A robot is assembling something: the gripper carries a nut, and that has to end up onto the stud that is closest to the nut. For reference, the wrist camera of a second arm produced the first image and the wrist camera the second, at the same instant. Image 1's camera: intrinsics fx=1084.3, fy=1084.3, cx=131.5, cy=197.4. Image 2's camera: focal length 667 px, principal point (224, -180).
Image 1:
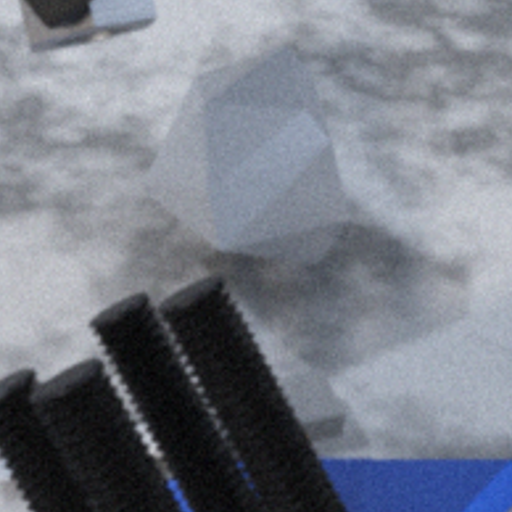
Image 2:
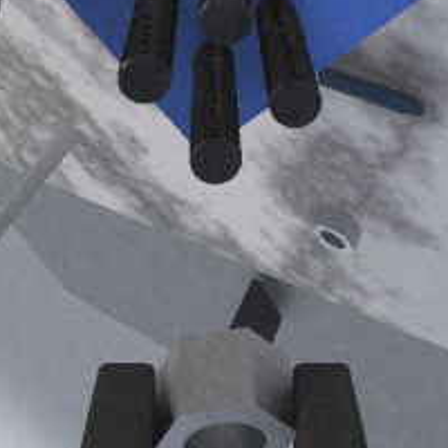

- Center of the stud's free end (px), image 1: (188, 291)
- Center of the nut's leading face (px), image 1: (92, 37)
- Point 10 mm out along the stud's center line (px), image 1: (157, 235)
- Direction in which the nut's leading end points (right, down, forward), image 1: [0.22, 0.97, 0.06]
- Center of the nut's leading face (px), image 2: (221, 364)
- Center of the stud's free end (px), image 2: (215, 162)
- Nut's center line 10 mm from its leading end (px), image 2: (225, 442)
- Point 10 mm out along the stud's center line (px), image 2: (216, 195)
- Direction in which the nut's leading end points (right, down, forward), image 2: [-0.06, -0.42, 0.90]
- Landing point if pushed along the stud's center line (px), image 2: (217, 184)
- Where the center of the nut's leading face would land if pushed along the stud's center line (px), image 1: (219, 275)
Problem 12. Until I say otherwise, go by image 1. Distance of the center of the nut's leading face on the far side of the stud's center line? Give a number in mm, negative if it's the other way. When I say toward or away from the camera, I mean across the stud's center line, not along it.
0.0
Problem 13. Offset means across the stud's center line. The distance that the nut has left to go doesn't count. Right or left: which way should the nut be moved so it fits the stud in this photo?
left
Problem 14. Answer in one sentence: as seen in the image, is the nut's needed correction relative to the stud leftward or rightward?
Its needed correction is leftward.
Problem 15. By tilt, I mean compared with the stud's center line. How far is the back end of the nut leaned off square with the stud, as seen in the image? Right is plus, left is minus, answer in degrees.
15°
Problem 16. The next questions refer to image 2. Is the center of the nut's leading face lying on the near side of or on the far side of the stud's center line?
Far side
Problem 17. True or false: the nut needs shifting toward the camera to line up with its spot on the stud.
True
